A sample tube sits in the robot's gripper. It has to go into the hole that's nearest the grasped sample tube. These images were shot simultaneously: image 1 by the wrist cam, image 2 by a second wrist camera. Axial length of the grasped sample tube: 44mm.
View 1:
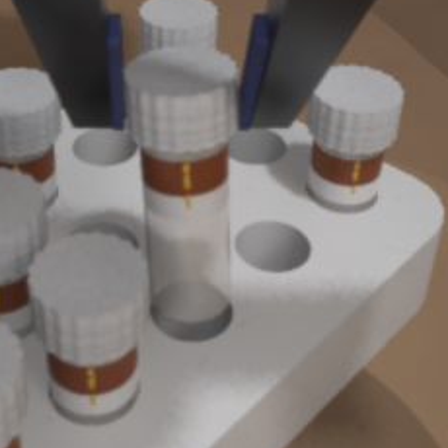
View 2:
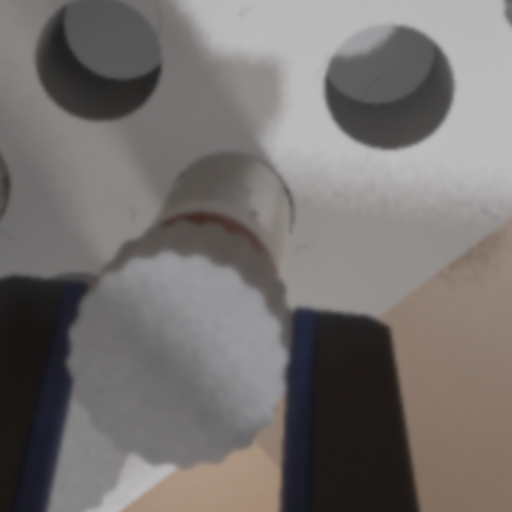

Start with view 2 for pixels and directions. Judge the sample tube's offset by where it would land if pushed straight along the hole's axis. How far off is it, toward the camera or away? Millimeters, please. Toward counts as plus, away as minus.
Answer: +0.7 mm
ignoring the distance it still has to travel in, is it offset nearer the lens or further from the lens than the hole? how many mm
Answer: nearer the lens, 0.7 mm
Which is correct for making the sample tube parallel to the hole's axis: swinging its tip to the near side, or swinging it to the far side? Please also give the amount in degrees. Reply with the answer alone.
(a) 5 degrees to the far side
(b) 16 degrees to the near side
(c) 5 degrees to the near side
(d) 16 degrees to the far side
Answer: c
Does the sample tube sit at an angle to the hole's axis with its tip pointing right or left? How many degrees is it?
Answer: right, 4 degrees
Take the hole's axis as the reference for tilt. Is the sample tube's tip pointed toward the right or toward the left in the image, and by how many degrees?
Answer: Toward the right, 4°
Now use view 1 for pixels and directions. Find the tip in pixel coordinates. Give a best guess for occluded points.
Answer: (191, 298)
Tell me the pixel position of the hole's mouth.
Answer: (191, 310)
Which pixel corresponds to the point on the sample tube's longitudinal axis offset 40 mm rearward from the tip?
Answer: (181, 93)
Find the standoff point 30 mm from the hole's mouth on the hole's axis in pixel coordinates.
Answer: (196, 172)
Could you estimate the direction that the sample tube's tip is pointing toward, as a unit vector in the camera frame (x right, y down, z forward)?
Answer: [0.06, 0.88, 0.47]
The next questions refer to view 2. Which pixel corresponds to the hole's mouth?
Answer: (230, 212)
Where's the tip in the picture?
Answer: (229, 212)
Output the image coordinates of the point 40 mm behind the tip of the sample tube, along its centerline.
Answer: (182, 342)
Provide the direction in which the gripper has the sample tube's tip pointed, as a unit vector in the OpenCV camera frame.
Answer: [0.12, -0.07, 0.99]
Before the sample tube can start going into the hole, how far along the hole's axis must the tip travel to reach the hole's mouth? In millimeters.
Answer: 2.0 mm
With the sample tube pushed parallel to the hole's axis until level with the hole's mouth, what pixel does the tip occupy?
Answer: (230, 206)
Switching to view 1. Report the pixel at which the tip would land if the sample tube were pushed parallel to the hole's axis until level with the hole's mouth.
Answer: (190, 307)
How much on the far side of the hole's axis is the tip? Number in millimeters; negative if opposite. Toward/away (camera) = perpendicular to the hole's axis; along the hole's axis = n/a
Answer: +0.7
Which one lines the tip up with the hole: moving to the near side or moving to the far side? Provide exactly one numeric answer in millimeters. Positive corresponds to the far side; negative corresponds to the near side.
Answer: -0.7
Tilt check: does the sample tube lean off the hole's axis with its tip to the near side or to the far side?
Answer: near side
